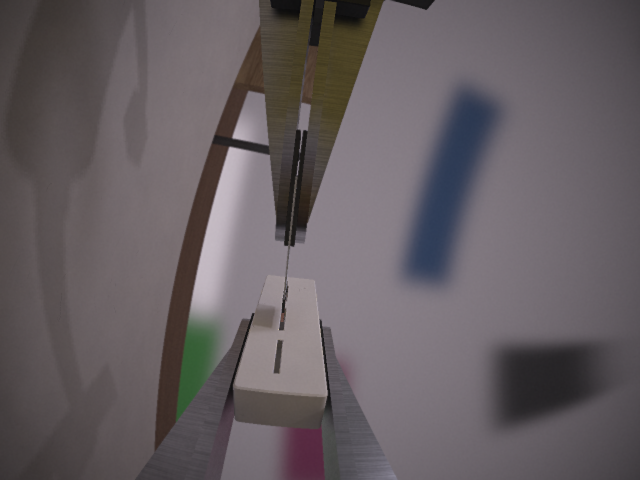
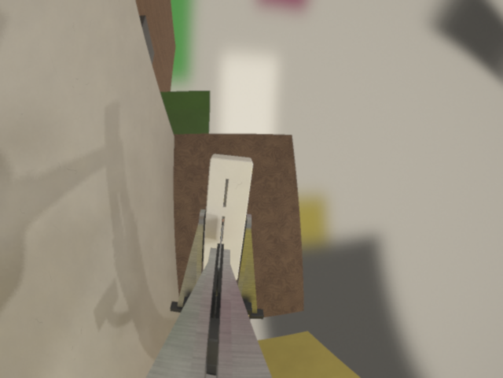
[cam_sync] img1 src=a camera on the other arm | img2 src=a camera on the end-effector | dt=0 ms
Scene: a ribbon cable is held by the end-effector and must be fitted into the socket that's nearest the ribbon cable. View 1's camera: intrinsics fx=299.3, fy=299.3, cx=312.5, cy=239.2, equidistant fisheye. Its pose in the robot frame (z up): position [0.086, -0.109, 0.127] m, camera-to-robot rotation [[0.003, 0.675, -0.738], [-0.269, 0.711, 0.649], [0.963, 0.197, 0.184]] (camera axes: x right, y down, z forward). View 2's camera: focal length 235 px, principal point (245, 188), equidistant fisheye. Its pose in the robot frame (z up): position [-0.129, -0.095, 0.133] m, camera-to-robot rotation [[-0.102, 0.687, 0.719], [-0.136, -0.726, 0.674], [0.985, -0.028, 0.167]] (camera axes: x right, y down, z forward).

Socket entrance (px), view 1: (282, 318)
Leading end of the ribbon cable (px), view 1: (283, 310)
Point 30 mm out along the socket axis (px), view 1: (288, 251)
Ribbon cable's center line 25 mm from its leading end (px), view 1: (288, 255)
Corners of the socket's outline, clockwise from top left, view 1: (281, 307), (286, 307), (283, 330), (278, 329)
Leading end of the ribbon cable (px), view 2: (221, 231)
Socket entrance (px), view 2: (222, 229)
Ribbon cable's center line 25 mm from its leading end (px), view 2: (220, 250)
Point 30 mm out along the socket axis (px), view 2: (220, 251)
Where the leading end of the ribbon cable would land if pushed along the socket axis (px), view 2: (222, 229)
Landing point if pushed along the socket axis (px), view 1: (282, 318)

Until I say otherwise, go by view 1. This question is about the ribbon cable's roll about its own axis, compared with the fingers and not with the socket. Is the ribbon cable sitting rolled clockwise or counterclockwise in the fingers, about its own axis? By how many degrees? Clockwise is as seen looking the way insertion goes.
0.0°

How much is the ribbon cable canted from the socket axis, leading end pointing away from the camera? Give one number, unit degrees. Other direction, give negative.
0.0

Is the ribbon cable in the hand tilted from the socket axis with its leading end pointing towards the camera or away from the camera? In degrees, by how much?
0.0°

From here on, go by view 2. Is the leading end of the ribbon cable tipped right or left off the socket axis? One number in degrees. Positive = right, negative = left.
0.0
